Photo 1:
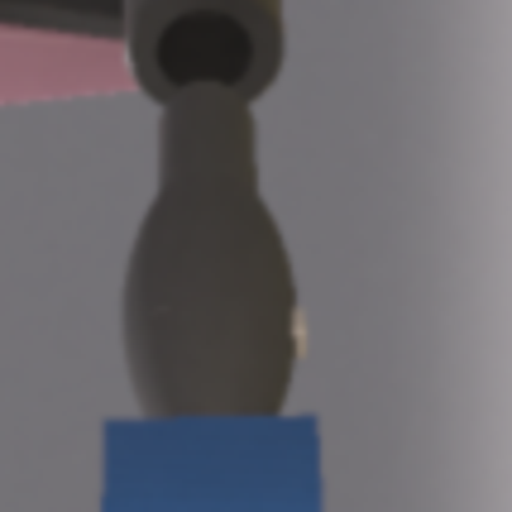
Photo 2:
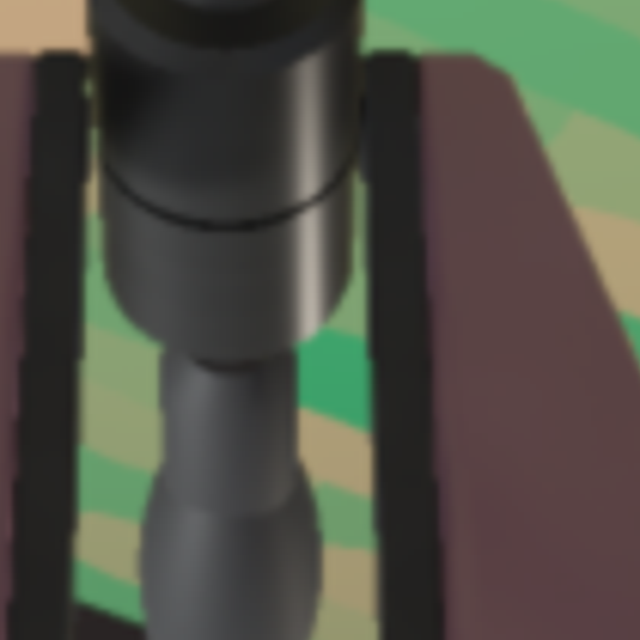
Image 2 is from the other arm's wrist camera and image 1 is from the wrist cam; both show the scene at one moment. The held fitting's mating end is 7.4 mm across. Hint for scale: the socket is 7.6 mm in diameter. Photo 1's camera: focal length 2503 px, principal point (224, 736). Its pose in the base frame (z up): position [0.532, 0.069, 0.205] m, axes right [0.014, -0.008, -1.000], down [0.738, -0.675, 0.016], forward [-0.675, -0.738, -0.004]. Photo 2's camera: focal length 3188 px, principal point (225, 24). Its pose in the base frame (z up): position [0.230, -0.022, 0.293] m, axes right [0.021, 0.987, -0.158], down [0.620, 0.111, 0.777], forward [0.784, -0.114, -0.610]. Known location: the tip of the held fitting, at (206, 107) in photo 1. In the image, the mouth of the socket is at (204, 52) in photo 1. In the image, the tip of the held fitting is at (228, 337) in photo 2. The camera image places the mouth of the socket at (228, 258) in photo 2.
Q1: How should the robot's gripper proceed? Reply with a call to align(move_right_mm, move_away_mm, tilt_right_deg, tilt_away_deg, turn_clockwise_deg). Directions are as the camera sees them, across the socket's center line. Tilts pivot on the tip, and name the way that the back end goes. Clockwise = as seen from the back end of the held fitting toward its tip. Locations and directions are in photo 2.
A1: align(0.0, 0.0, 0, 0, 0)
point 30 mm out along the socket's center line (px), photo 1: (210, 296)
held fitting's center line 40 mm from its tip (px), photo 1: (211, 463)
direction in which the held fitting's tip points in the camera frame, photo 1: [-0.01, -0.75, 0.66]
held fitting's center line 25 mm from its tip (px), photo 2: (230, 572)
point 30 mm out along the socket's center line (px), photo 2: (231, 551)
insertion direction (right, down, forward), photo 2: [-0.01, -0.62, -0.79]
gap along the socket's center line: 7.3 mm
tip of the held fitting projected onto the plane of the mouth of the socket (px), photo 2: (227, 258)
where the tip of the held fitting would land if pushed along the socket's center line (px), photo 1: (205, 52)
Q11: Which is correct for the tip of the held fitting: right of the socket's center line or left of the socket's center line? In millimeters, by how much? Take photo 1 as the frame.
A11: 0.0 mm
